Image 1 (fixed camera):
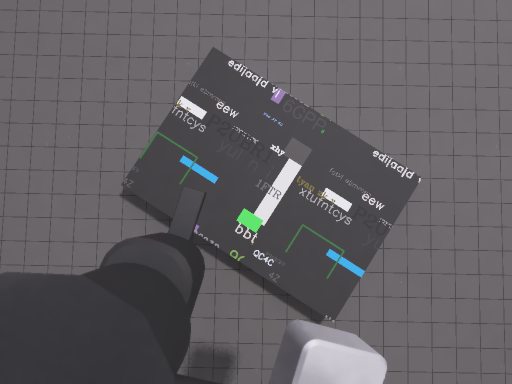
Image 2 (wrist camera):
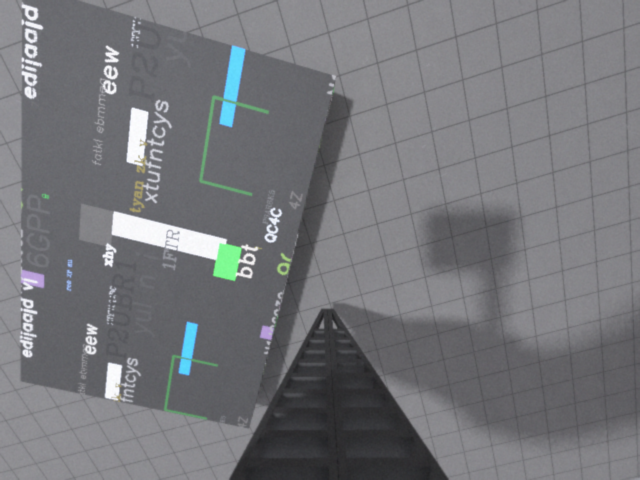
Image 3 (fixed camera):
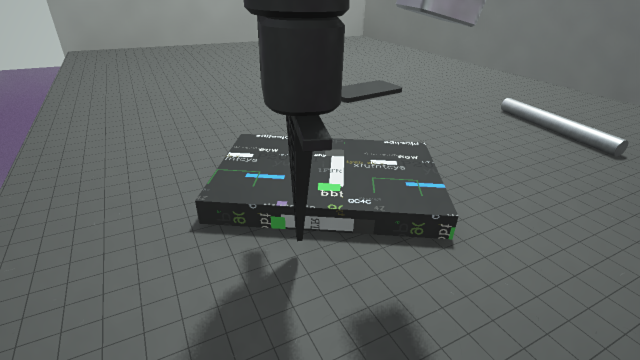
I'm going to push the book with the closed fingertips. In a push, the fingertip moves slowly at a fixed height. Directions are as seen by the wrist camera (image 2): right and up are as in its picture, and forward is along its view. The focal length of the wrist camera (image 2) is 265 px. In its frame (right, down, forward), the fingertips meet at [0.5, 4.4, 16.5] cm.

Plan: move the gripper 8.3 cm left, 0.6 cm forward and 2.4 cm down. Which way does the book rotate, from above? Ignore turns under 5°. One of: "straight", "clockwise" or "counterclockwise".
clockwise

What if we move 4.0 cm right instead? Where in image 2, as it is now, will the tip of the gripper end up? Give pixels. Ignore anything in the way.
[391, 311]

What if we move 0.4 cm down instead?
[327, 317]
